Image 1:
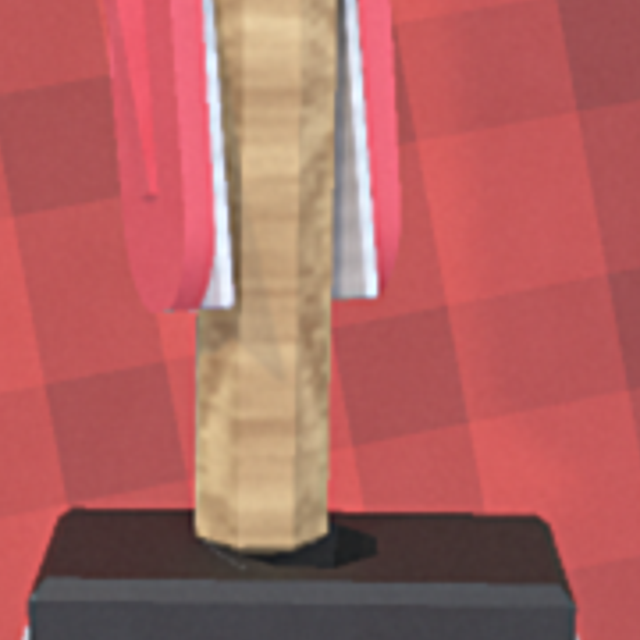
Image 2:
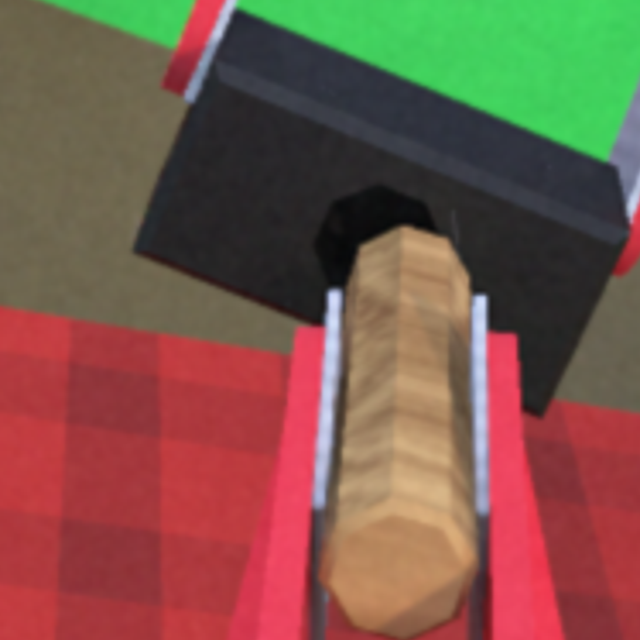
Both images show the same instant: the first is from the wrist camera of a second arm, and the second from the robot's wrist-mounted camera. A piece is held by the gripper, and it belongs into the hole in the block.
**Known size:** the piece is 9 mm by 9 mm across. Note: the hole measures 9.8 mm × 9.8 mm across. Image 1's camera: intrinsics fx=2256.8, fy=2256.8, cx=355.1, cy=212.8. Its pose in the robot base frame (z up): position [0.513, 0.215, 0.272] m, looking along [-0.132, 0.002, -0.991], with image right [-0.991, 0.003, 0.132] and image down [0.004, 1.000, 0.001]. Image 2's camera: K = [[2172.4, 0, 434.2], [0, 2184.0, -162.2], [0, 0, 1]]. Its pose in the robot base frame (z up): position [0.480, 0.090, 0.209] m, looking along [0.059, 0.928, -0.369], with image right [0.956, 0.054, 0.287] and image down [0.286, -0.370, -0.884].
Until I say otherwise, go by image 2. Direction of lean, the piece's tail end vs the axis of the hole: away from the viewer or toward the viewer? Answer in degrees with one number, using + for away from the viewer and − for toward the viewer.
0
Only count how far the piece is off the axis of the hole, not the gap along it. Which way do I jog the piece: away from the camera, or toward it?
toward
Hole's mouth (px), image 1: [307, 544]
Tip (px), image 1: [260, 534]
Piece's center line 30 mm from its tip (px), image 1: [265, 112]
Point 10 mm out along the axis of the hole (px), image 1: [309, 405]
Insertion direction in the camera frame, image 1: [-0.02, 0.98, 0.18]
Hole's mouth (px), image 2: [378, 246]
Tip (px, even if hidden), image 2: [408, 280]
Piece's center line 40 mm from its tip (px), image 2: [399, 544]
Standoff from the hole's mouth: 0.1 mm
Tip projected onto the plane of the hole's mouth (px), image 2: [408, 279]
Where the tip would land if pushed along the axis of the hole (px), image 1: [260, 536]
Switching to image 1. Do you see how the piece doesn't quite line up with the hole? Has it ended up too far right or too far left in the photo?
It's ended up too far left.
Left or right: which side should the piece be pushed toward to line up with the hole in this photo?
right
